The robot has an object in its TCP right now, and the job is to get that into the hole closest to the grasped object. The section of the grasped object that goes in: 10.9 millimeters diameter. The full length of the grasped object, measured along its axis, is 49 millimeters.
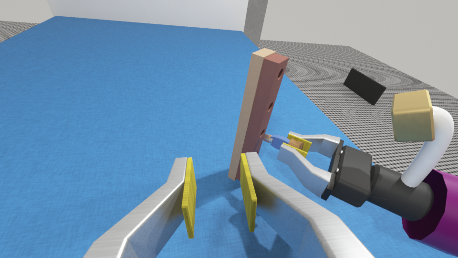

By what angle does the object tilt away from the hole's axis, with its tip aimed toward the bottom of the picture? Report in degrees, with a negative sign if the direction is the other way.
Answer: 7
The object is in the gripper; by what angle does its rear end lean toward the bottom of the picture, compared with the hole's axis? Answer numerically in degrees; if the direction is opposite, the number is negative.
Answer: -7
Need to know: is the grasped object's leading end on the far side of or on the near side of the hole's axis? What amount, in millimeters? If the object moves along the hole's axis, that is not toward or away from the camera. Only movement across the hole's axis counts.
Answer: Unclear from this view: probably between 18.0 mm to the near side and 6.0 mm to the far side. I'd look again from closer, or from another side.
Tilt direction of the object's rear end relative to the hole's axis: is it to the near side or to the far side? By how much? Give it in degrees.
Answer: Hard to tell from this view: somewhere between 19 deg to the near side and 11 deg to the far side. I'd look again from closer, or from another side.
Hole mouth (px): (262, 133)
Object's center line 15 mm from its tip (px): (275, 140)
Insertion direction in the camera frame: [-0.81, -0.44, 0.38]
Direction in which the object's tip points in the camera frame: [-0.78, -0.31, 0.55]
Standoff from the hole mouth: 5.5 mm
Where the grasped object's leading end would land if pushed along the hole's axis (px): (261, 135)
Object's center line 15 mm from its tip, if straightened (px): (275, 142)
